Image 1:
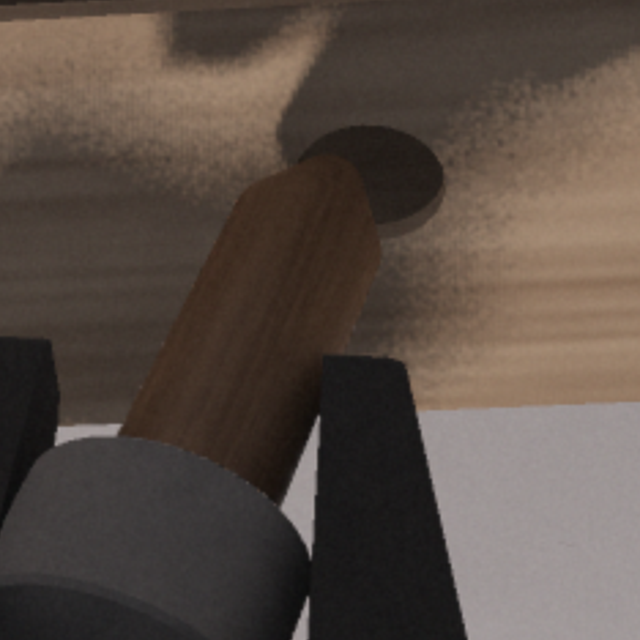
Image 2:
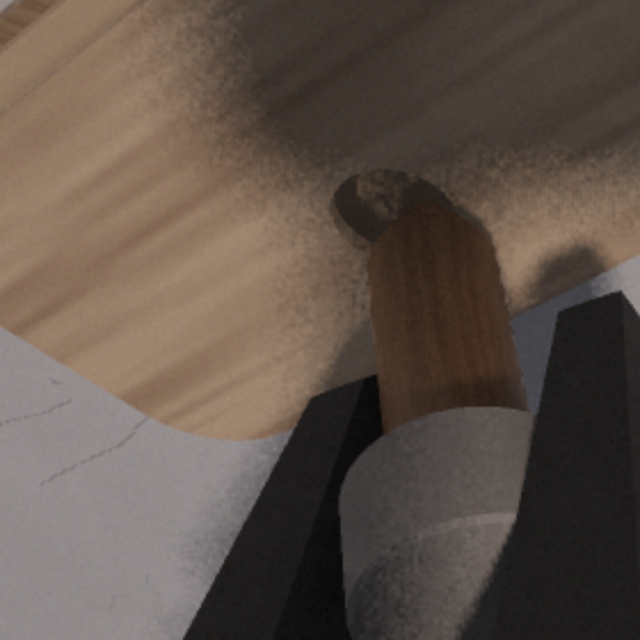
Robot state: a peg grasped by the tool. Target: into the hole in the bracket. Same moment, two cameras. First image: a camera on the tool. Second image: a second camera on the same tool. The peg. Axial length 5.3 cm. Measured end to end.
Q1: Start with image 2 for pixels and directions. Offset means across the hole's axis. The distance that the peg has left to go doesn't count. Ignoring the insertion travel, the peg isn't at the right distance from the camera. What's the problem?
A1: It's too close to the camera.
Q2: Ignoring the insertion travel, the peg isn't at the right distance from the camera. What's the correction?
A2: Move it farther from the camera.
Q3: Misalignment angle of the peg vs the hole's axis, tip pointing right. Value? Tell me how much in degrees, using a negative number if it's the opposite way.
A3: -11
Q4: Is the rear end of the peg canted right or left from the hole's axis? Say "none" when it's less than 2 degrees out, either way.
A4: Right
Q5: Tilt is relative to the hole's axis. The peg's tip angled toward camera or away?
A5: away
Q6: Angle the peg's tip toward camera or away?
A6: toward
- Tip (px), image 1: [333, 178]
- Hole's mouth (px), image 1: [369, 185]
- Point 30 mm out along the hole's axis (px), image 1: [361, 445]
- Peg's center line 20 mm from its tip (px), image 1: [262, 334]
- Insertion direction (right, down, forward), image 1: [0.00, -0.79, 0.61]
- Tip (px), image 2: [425, 222]
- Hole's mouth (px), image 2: [395, 218]
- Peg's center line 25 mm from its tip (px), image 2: [450, 375]
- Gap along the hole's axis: 0.1 cm
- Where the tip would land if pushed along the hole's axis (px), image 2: [426, 216]
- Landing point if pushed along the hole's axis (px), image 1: [334, 172]
